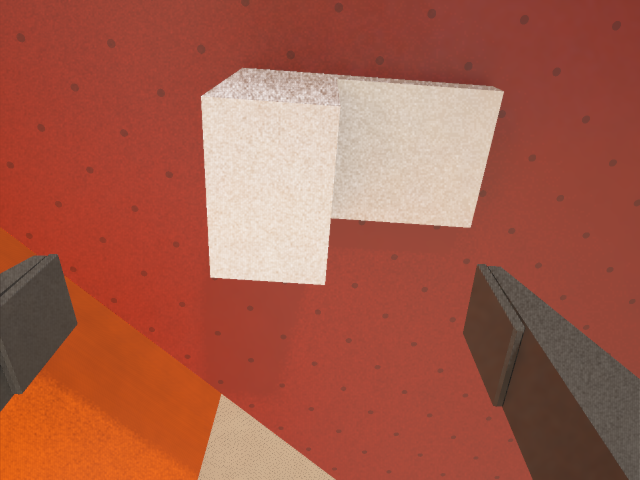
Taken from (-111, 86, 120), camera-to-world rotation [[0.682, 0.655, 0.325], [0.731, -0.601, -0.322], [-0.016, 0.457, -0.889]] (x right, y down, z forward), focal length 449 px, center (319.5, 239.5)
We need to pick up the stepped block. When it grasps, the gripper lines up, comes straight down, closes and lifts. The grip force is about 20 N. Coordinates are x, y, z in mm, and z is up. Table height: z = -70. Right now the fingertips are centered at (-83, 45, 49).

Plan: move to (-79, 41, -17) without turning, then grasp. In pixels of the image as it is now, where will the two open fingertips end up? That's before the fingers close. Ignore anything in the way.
(176, 192) and (408, 197)

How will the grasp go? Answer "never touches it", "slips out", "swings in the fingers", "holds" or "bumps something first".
holds
